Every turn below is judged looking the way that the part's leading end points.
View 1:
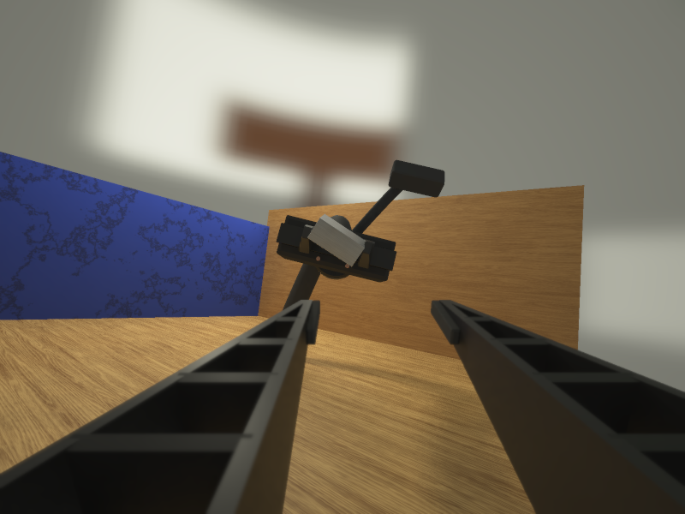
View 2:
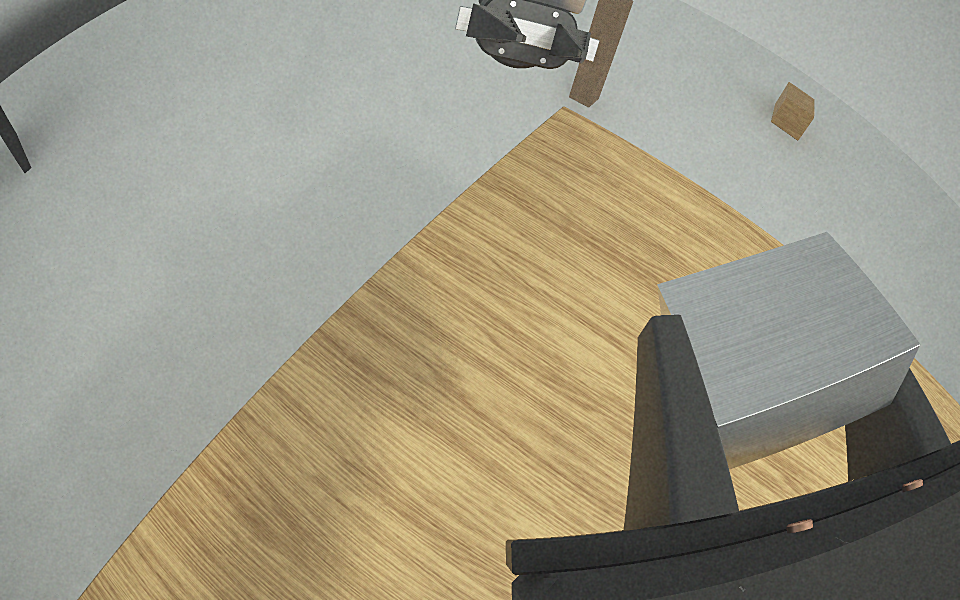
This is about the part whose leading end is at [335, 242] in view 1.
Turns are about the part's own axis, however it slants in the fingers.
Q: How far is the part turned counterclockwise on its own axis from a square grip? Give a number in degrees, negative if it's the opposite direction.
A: 20
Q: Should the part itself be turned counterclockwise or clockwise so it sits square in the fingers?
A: clockwise
